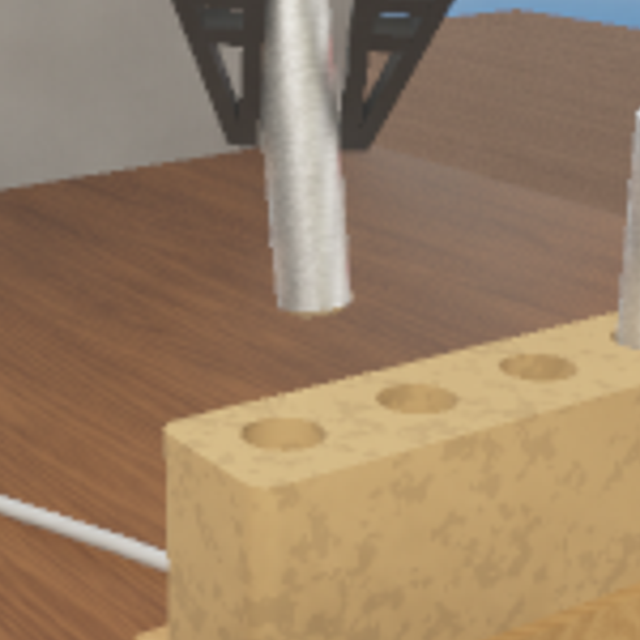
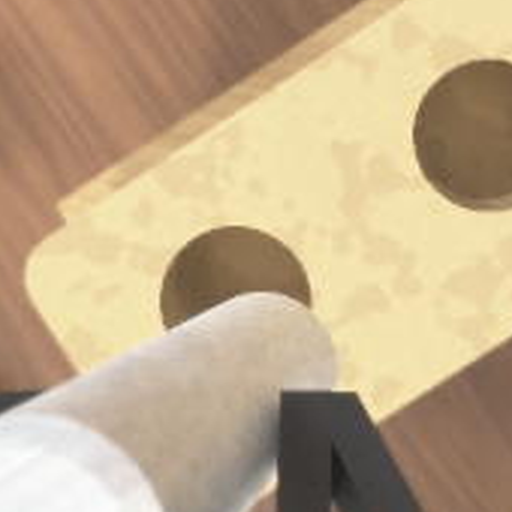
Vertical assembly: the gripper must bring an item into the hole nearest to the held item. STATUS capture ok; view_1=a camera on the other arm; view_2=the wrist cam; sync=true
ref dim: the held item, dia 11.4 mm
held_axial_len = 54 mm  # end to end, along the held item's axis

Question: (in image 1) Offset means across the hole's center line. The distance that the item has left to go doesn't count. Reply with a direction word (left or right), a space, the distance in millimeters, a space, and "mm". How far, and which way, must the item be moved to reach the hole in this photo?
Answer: left 4.7 mm

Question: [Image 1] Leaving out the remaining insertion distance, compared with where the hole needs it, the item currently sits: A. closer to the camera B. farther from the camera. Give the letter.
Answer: A

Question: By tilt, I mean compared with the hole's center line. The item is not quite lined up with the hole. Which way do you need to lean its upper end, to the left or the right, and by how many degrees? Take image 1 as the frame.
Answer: To the right, 5°

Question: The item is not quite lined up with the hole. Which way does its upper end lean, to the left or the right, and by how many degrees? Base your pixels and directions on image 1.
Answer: To the left, 5°

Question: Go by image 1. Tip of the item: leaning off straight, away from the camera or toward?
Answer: Toward

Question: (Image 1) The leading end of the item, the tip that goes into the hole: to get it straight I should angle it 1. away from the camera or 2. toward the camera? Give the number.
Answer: 1
